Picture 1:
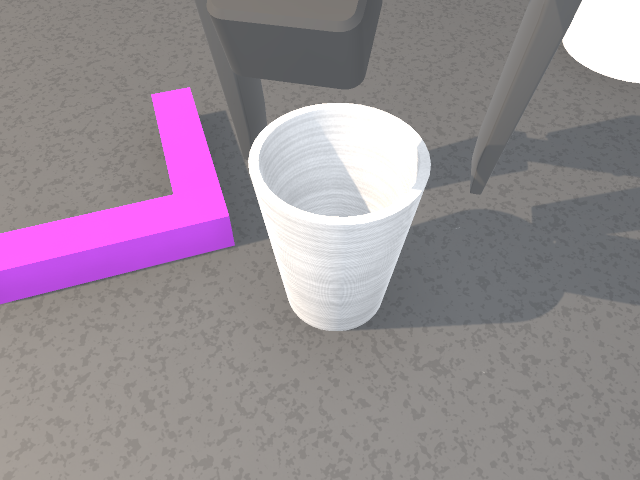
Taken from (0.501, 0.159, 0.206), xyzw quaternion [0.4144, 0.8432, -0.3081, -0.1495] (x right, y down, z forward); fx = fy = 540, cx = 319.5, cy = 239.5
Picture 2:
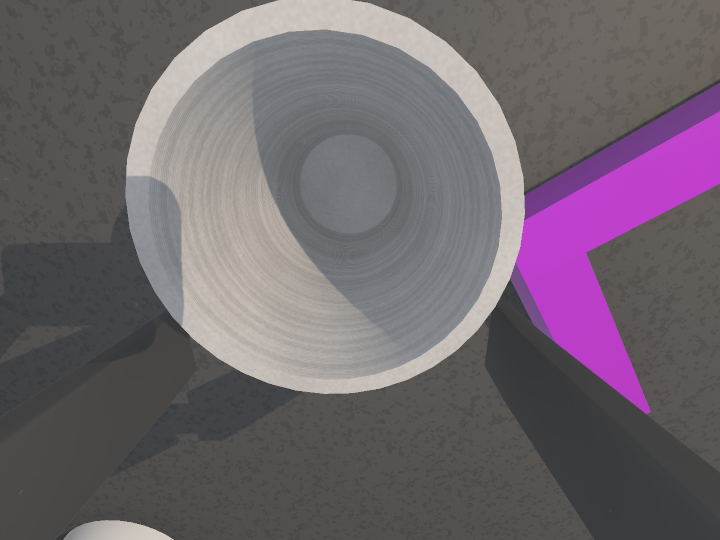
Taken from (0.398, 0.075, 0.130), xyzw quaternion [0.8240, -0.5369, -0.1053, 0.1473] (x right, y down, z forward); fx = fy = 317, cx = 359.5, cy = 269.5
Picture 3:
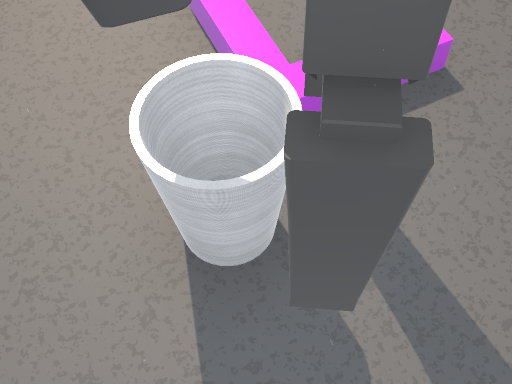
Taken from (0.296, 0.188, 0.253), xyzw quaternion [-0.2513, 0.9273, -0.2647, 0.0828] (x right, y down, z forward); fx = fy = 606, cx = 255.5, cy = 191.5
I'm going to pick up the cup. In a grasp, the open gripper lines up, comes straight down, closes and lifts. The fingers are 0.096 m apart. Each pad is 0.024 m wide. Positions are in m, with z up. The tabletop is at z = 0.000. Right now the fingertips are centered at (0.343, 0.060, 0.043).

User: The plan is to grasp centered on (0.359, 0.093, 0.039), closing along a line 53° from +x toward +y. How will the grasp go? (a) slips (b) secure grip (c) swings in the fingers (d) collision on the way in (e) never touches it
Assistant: a
